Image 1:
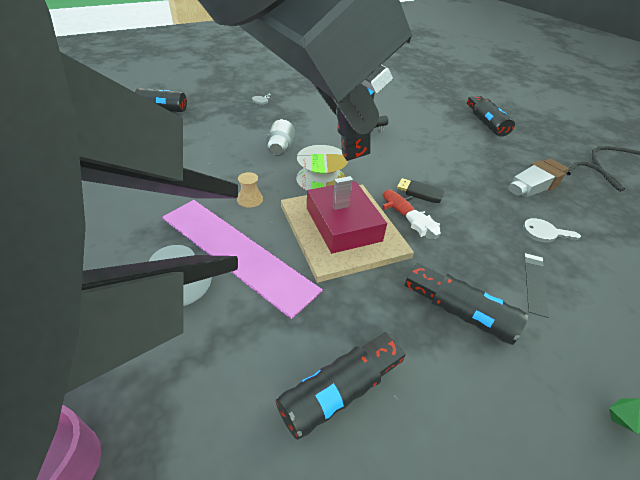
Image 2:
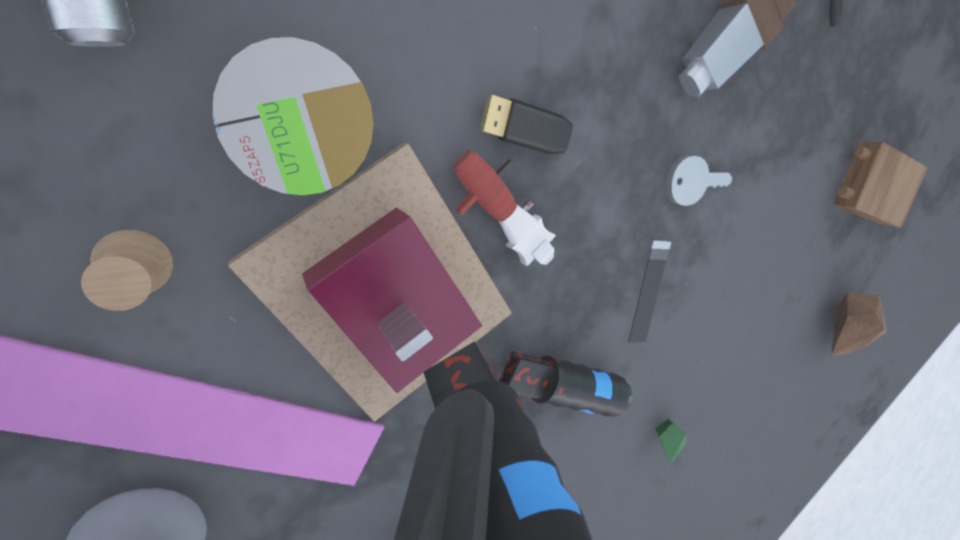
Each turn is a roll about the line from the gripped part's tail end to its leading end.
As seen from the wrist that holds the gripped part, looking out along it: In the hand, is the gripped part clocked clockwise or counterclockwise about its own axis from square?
Clockwise
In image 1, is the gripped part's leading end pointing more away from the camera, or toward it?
Away
